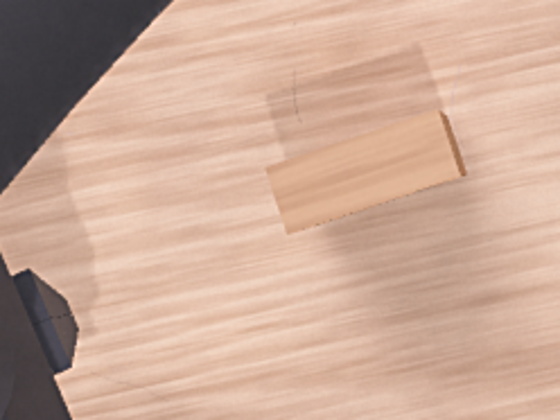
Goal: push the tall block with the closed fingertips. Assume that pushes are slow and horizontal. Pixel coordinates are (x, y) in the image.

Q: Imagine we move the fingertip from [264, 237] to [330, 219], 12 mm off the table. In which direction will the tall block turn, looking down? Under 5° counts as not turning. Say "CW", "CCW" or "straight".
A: CCW
